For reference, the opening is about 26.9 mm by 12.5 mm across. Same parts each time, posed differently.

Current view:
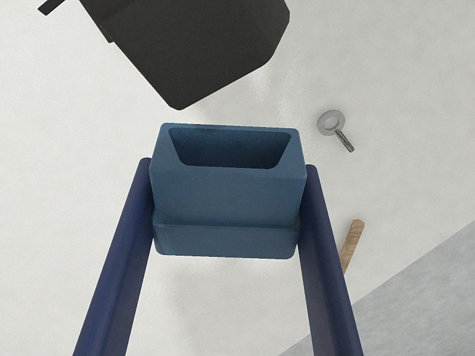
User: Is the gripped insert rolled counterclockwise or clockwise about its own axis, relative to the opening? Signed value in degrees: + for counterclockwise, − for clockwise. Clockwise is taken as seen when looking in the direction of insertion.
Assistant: -1
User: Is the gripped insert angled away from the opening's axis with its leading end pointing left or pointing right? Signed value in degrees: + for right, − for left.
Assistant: +34
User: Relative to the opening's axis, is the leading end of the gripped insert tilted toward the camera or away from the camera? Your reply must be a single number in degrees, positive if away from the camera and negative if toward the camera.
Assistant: -1
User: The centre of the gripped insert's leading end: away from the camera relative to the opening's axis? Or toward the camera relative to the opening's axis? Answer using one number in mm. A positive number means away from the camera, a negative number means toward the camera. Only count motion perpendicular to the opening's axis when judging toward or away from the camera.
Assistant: -2.8

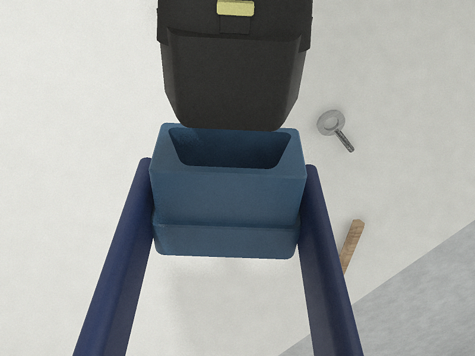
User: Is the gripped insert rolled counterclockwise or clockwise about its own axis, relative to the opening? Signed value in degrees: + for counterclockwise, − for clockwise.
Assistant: 0
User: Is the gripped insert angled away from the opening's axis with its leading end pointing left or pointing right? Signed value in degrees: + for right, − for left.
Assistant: 0
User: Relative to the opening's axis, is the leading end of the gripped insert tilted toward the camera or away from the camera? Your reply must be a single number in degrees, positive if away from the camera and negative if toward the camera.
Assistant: 0
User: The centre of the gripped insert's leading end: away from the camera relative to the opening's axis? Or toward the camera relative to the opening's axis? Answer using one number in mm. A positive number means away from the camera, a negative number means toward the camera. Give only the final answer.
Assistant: 0.0

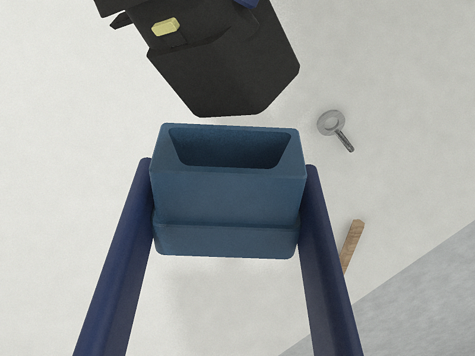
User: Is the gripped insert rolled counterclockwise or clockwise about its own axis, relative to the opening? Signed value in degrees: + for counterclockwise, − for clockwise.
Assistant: -28
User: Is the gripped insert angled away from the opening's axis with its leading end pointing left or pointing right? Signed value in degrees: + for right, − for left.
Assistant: +32
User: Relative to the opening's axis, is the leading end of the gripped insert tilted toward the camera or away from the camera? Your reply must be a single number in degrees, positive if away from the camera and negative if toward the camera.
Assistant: +6
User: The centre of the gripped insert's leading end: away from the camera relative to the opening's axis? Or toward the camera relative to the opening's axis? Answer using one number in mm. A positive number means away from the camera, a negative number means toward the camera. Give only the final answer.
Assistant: +7.7

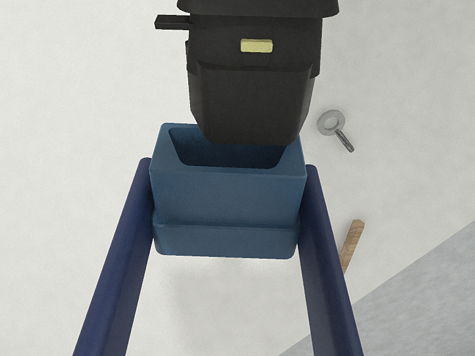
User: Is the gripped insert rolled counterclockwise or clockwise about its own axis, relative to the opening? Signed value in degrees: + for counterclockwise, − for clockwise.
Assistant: 0
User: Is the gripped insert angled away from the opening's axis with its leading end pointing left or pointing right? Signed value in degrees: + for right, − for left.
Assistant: +1
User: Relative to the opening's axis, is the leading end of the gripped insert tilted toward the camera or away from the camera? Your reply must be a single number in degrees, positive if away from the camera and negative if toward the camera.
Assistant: +1
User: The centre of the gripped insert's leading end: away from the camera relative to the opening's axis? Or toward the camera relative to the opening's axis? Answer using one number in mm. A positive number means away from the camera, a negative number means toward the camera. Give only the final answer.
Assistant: +5.7

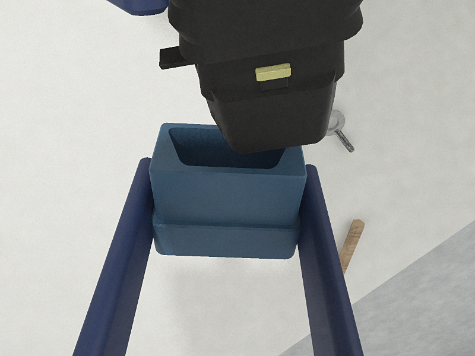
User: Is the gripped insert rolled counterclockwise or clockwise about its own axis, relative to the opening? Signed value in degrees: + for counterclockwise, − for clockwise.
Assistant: +4
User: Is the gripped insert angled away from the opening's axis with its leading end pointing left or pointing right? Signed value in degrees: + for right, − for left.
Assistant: +9
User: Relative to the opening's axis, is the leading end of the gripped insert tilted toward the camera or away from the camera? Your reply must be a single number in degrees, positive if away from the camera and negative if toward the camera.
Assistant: +20
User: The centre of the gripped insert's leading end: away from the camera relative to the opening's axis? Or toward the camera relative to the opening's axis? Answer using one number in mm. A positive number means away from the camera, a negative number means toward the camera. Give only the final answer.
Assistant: +4.3

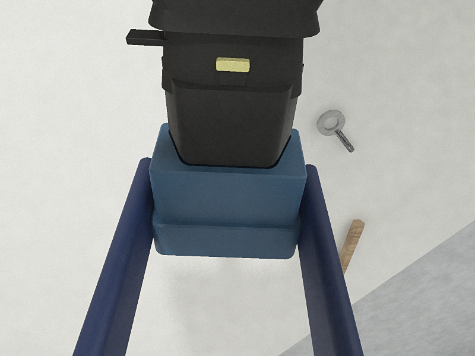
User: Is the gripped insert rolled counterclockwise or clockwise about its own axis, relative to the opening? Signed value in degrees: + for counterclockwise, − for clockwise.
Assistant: 0
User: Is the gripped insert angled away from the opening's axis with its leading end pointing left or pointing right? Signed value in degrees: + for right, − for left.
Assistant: 0
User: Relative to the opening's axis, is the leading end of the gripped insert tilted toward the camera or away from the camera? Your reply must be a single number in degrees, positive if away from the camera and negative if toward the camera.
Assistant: 0
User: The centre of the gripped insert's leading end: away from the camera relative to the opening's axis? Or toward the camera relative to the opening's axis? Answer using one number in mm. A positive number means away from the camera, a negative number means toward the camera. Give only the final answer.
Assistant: 0.0

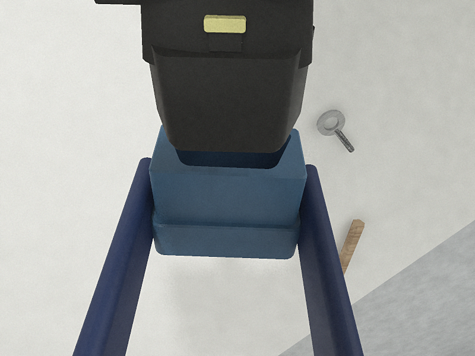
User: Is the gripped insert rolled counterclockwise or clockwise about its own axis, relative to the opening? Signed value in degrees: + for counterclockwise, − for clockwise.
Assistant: -1
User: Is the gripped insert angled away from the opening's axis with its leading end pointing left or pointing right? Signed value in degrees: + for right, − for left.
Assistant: +2
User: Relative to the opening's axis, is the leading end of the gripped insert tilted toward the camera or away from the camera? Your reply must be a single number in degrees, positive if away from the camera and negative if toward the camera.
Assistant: +1
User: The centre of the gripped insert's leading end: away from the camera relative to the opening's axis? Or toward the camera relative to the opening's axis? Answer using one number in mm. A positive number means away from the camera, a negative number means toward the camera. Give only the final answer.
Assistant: -6.7

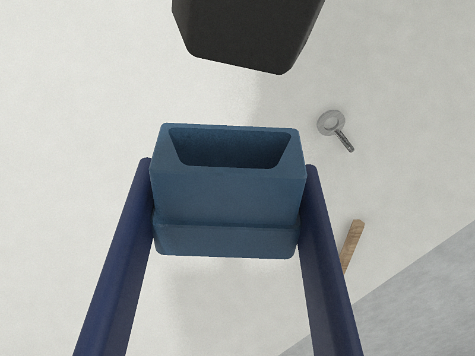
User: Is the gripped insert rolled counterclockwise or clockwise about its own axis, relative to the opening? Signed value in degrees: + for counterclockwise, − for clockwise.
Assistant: 0
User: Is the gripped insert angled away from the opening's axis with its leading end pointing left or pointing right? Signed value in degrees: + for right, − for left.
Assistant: -11
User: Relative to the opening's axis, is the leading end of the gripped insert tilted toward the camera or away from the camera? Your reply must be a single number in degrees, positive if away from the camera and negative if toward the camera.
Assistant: +12
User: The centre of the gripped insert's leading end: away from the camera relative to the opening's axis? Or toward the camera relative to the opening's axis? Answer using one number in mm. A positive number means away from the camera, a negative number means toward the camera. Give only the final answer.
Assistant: +6.8
